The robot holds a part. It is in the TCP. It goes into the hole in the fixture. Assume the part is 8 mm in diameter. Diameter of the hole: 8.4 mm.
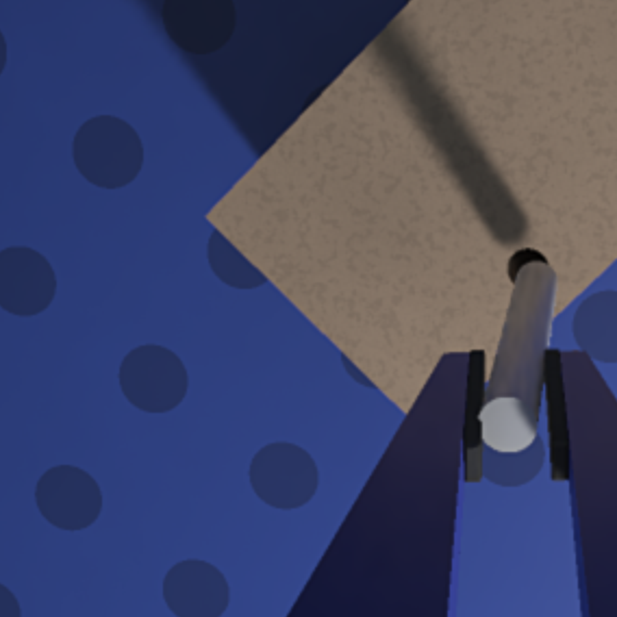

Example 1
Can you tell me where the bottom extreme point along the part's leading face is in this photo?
(536, 301)
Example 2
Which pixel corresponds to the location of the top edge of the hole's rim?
(528, 248)
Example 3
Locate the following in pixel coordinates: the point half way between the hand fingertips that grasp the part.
(514, 364)
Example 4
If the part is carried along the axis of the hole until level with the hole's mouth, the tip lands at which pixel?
(539, 274)
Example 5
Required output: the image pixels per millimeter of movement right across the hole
5.1
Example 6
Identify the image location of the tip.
(536, 281)
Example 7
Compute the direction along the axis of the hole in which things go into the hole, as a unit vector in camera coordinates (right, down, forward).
[0.09, -0.17, 0.98]
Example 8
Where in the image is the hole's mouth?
(528, 268)
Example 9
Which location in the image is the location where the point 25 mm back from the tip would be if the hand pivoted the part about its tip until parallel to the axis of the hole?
(525, 313)
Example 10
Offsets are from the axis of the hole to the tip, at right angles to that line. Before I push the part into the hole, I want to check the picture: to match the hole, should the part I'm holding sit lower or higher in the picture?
higher
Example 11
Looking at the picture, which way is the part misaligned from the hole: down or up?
Down
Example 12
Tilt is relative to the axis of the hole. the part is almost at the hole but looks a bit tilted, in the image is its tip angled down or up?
its tip is angled up.
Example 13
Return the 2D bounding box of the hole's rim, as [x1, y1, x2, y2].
[507, 248, 549, 289]
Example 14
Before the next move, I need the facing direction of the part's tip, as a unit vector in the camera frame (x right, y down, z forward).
[0.07, -0.24, 0.97]
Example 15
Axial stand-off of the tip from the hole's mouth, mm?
Unclear when looking along the axis: roughly 0 to 14 mm. A side view would help.
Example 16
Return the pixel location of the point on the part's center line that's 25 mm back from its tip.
(528, 324)
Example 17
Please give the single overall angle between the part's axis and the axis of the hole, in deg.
4
